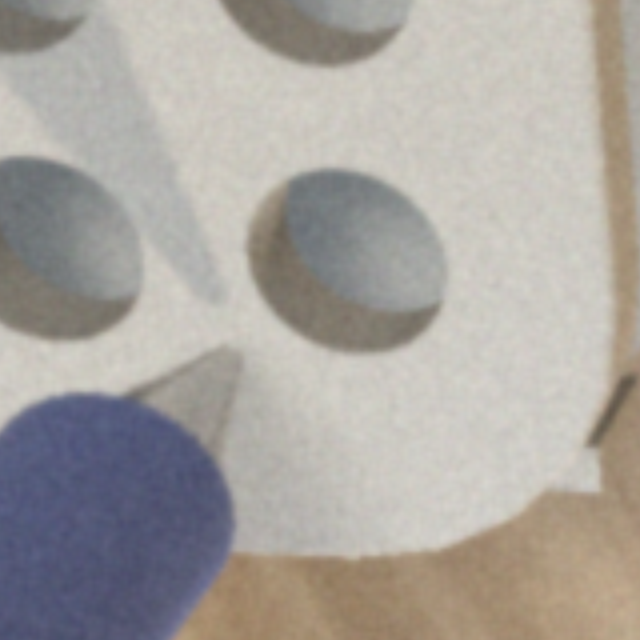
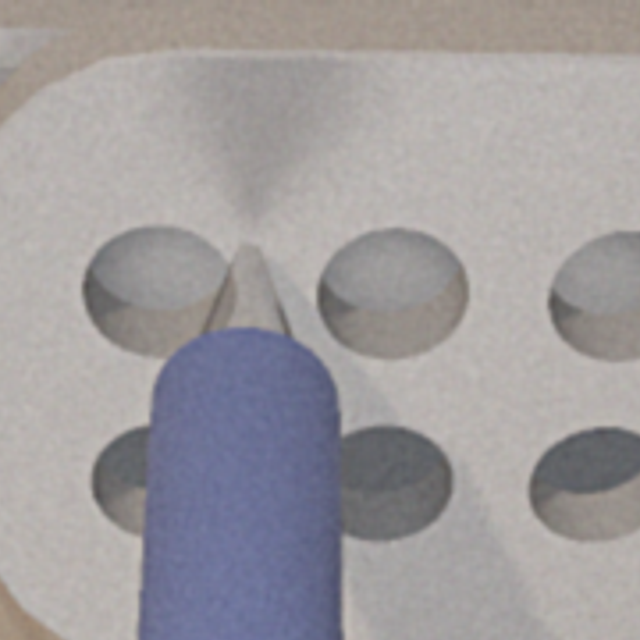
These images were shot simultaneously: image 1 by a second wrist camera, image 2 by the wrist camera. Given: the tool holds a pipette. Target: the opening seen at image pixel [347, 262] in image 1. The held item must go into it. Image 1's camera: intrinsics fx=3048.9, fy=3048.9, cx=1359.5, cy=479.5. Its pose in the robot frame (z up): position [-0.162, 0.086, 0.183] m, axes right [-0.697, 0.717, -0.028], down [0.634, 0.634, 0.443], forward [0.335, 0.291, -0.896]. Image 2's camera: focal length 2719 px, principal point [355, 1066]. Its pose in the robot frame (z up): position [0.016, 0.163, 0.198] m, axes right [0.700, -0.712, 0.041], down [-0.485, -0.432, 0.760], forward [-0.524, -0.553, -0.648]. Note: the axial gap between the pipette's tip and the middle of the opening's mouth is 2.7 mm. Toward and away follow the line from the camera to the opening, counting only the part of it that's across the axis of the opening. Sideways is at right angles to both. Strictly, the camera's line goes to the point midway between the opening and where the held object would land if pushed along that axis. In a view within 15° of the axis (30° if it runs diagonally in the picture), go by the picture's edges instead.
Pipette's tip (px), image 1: [227, 359]
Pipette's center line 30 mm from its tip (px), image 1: [19, 614]
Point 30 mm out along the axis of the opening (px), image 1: [143, 499]
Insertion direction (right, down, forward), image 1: [0.03, -0.44, 0.90]
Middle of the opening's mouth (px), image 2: [159, 293]
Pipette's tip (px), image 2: [248, 254]
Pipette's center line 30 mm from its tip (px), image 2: [243, 516]
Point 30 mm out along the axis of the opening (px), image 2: [157, 551]
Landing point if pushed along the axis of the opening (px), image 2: [248, 233]
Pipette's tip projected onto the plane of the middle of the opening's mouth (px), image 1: [244, 340]
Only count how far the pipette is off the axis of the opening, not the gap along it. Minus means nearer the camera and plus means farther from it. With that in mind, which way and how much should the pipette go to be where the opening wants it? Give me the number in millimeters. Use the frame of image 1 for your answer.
-8.2 mm
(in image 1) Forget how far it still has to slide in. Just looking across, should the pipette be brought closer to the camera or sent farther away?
closer
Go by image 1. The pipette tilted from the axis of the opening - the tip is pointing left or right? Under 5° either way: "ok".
ok
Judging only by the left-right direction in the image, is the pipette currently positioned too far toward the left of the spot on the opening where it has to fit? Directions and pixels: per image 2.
No
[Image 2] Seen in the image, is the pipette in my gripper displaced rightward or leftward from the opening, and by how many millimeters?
Rightward, 6.5 mm
